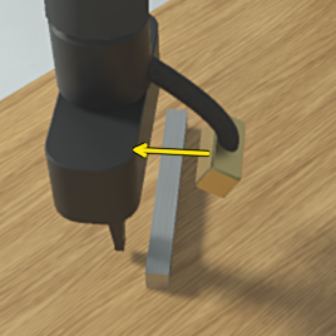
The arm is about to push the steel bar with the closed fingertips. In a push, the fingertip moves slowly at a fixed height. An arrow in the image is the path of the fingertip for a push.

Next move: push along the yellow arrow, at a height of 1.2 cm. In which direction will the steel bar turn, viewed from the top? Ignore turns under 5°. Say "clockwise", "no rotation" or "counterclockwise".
counterclockwise
